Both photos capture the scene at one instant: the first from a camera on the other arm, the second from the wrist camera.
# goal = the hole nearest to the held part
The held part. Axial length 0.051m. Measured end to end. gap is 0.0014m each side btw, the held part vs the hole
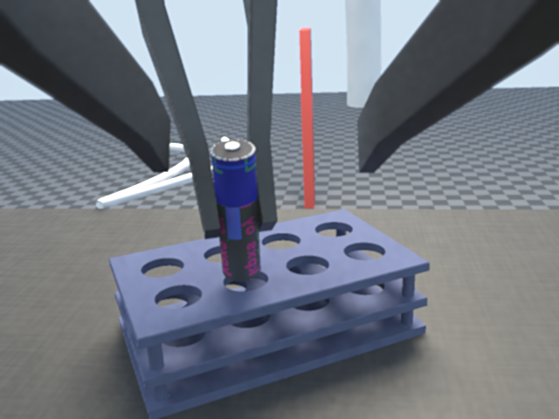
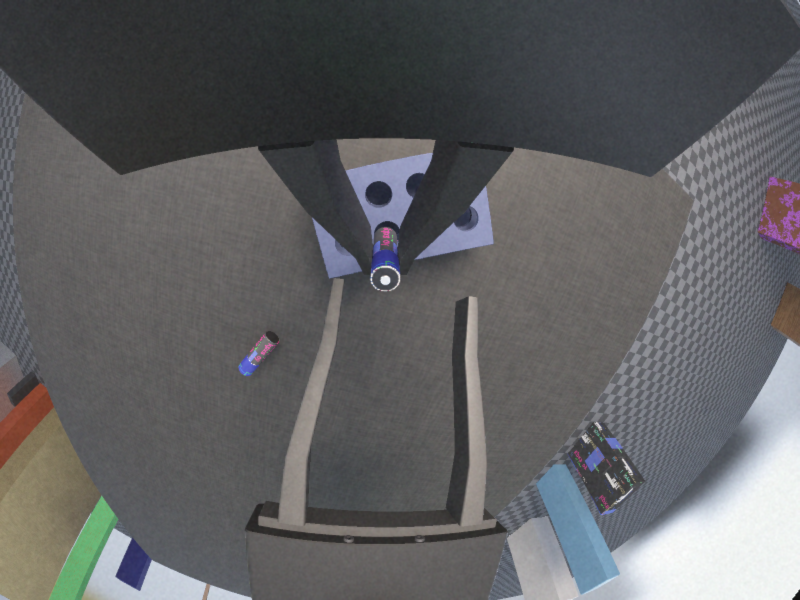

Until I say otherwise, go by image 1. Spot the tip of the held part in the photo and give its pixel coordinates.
(241, 269)
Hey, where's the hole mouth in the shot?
(245, 279)
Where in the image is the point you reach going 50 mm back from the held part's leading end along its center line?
(232, 148)
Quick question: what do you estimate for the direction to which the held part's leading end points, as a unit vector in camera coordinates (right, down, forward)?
[0.02, 0.84, 0.55]
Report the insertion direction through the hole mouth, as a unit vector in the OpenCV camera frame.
[0.04, 0.93, 0.36]
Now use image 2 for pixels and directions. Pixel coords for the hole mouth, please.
(387, 234)
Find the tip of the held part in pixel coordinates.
(385, 237)
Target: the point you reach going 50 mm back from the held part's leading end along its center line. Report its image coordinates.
(385, 279)
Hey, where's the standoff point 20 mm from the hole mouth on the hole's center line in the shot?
(388, 240)
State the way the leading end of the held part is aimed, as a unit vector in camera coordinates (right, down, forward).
[-0.02, -0.56, 0.83]
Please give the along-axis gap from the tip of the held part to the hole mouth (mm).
5.0 mm
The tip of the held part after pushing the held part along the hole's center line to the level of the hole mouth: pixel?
(385, 236)
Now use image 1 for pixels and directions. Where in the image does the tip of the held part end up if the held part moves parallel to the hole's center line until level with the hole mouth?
(242, 281)
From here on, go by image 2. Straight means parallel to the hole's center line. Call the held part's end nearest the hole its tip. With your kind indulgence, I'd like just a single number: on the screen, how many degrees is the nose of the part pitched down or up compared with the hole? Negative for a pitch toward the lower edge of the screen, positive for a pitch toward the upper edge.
+12.0°
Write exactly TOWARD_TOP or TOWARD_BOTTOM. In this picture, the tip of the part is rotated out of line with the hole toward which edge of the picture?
TOWARD_TOP
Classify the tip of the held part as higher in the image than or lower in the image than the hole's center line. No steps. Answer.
lower
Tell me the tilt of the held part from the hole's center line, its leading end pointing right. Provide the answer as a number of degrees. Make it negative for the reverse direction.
+1.2
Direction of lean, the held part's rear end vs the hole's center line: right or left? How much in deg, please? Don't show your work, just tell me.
left, 1.2°
